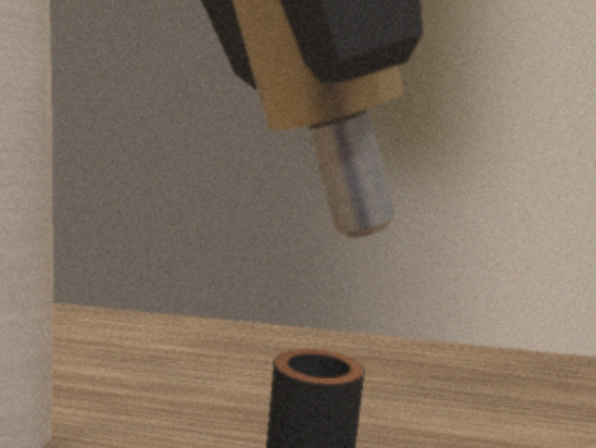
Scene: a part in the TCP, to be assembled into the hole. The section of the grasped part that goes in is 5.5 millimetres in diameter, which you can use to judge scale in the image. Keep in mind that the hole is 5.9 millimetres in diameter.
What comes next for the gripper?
Swing the part's rear end 21 degrees right, pivoting on its leading end. Move the part 3.0 mm left. Then push it straight in.
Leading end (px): x=367, y=230
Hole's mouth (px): x=319, y=366
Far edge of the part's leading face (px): x=368, y=225
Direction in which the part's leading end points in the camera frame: [0.28, 0.94, 0.20]
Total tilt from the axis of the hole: 21 degrees
